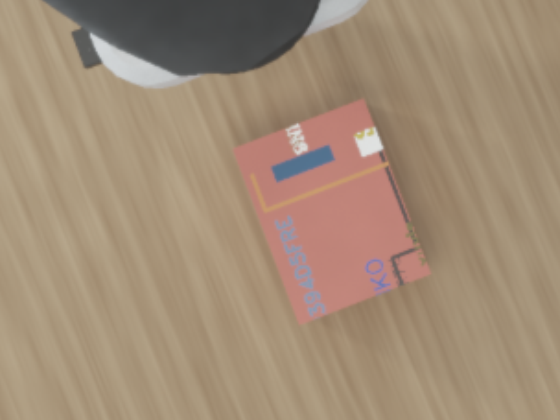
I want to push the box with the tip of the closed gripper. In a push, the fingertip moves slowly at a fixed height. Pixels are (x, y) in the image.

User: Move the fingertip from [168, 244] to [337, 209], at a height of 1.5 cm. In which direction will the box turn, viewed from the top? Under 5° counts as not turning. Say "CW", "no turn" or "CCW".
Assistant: no turn

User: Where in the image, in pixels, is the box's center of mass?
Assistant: [333, 210]

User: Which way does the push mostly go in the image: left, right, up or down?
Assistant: right
